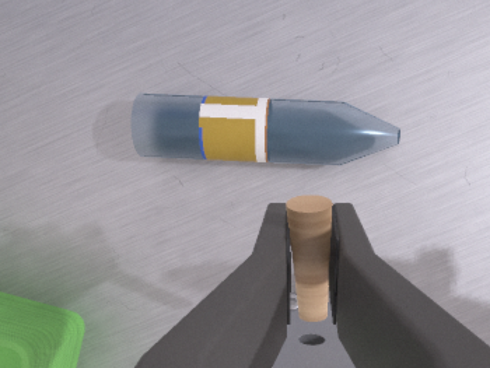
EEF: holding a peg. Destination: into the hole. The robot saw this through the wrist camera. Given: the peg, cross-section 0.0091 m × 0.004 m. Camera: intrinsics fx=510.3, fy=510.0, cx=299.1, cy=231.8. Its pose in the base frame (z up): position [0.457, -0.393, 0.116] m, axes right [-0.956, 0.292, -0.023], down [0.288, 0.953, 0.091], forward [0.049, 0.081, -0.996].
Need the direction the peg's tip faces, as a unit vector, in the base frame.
[0.14, 0.51, -0.85]

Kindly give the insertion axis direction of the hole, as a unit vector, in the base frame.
[0.22, 0.64, -0.74]

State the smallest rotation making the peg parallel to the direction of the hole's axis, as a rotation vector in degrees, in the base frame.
[9, -5, -1]

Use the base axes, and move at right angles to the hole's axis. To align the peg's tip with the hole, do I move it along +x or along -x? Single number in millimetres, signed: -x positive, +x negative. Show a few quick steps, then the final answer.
Move right ≈ -0.1 mm, along [-0.94, 0.34, 0.02]
Move farther from the camera ≈ 0.0 mm, along [-0.26, -0.69, -0.68]
x: -0.1 × -0.94 + 0.0 × -0.26 = 0.1 mm
Answer: -0.1

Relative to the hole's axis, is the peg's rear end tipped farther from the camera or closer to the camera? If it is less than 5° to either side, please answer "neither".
closer

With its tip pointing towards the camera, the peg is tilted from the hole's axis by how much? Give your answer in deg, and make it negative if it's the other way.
-10

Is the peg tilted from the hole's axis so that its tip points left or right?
right
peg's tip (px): [313, 315]
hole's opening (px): [311, 339]
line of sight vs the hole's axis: 25°
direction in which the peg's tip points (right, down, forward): [0.04, 0.45, 0.89]
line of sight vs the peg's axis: 18°
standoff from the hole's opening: 17.5 mm
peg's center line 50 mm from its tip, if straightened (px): [318, 219]
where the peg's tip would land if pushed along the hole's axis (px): [311, 339]
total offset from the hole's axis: 0.1 mm
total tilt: 11°
